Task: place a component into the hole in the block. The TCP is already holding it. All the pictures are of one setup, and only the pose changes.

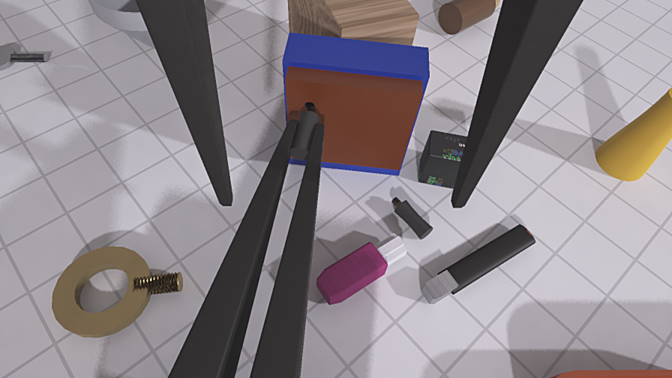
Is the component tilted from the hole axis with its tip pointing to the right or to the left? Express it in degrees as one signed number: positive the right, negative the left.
3
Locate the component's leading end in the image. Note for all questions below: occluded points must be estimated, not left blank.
(311, 108)
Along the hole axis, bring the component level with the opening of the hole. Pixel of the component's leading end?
(312, 106)
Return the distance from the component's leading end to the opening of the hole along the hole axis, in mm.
1.6 mm

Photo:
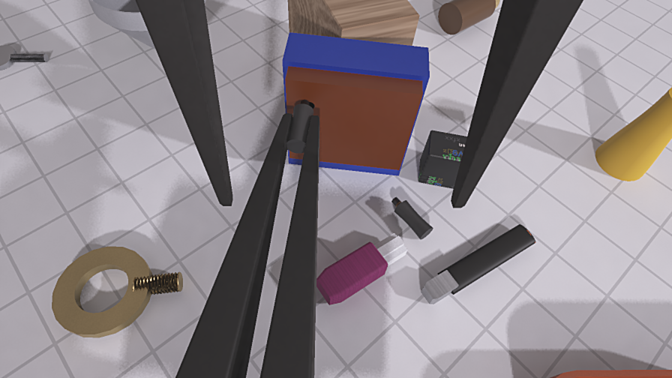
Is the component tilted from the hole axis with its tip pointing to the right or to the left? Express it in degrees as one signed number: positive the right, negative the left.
0
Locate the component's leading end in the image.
(305, 102)
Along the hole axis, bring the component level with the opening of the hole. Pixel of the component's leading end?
(305, 102)
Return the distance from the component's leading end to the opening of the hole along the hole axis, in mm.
0.1 mm

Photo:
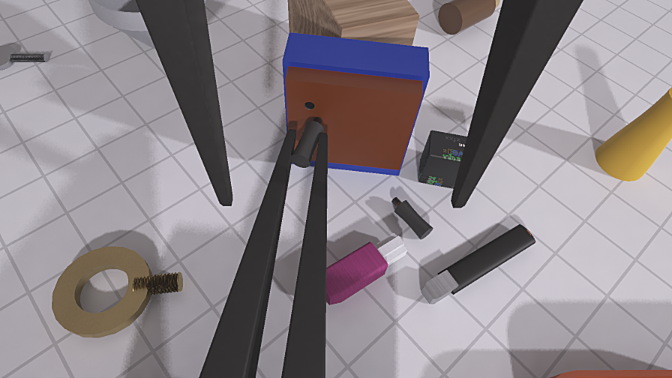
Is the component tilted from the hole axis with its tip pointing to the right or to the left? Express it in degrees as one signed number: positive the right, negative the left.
11
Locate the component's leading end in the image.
(318, 119)
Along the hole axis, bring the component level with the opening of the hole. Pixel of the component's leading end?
(318, 119)
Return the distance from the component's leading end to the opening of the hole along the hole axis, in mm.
0.5 mm

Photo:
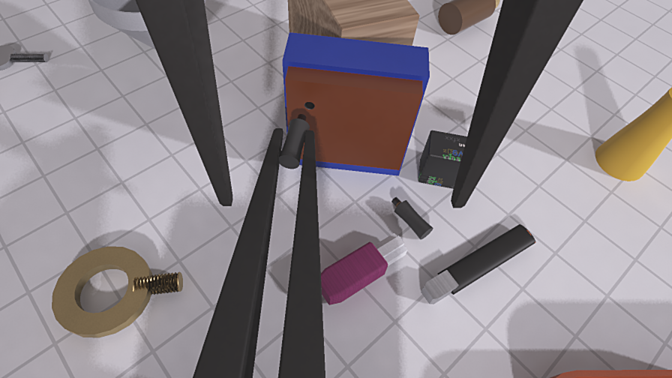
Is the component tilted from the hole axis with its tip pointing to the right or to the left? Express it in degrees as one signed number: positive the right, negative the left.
4
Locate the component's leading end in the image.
(302, 117)
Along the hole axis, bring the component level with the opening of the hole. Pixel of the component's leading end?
(304, 105)
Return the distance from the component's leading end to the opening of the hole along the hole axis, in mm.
7.8 mm

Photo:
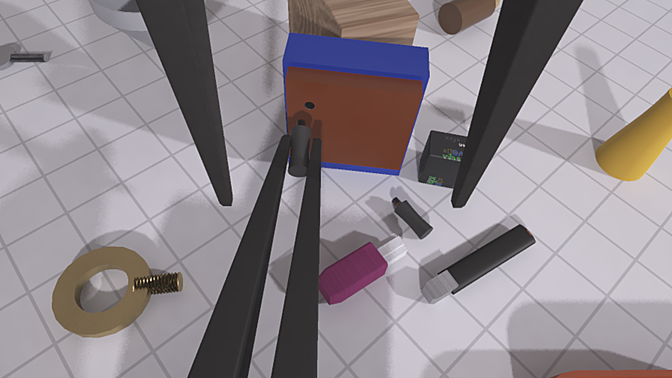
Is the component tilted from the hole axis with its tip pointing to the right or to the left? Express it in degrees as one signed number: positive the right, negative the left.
-6
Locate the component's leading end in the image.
(301, 122)
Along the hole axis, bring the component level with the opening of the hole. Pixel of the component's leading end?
(304, 104)
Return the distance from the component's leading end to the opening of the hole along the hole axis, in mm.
11.6 mm

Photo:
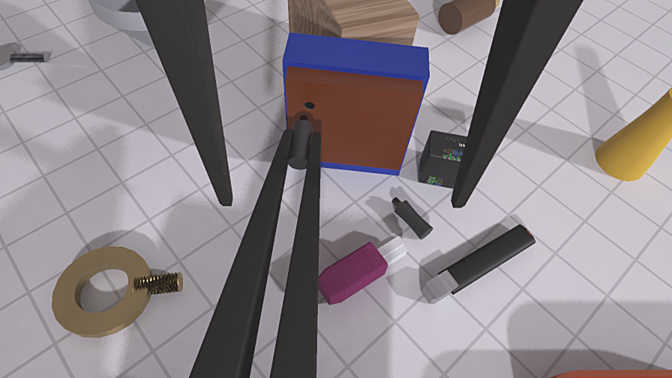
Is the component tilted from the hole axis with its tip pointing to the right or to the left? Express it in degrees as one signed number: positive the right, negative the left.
-3
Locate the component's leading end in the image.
(304, 117)
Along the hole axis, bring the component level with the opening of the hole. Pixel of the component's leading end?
(305, 109)
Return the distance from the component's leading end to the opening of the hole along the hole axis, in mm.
5.5 mm
